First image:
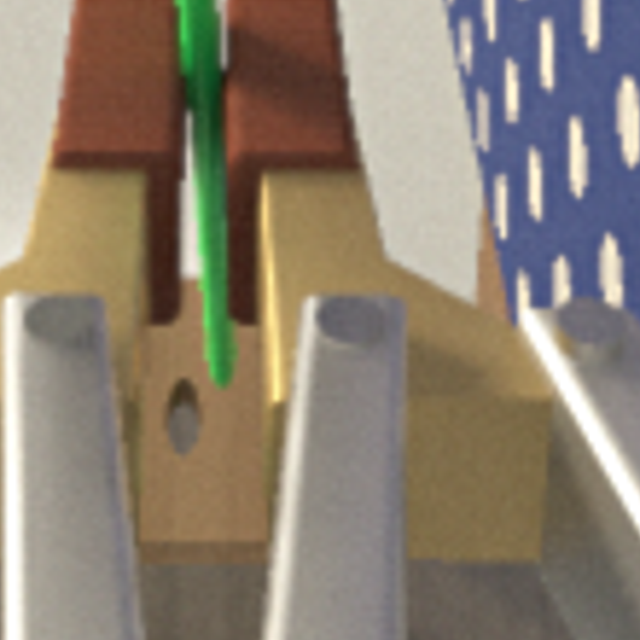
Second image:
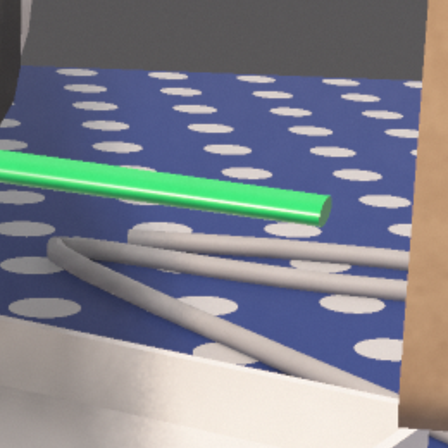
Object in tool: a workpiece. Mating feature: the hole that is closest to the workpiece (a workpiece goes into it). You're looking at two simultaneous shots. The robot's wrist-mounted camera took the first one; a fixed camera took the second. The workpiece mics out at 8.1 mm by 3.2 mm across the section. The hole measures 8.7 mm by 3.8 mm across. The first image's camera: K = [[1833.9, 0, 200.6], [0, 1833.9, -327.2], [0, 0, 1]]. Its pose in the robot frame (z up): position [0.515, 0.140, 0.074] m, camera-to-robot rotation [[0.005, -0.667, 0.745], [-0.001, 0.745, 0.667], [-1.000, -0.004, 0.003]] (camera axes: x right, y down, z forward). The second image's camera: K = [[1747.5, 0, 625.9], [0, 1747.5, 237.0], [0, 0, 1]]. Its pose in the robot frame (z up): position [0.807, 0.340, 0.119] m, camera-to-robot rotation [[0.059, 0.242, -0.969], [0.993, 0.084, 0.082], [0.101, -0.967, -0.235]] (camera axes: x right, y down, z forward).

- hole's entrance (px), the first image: (183, 416)
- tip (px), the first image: (222, 350)
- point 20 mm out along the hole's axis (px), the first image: (182, 322)
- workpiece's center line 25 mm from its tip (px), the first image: (214, 240)
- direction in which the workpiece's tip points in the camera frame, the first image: [0.04, 0.69, 0.72]
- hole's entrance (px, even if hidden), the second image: (421, 180)
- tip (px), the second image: (325, 211)
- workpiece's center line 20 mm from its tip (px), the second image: (150, 187)
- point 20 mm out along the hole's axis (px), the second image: (245, 164)
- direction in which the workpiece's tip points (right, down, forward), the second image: [0.99, 0.14, 0.02]
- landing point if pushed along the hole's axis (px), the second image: (417, 219)
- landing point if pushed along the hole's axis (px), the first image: (221, 398)
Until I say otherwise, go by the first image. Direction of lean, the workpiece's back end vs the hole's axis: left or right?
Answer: left
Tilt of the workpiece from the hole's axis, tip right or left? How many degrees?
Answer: 2° right
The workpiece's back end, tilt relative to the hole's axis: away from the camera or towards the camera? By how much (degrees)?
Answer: 4° towards
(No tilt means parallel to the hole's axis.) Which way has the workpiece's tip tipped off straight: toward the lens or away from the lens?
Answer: Away from the lens, by 4°.
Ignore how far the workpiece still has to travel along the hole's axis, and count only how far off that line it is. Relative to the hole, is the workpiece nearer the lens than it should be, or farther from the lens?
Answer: Farther
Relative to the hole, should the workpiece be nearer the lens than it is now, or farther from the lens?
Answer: Nearer
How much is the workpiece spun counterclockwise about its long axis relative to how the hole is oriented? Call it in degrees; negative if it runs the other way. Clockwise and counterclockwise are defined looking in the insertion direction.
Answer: 0
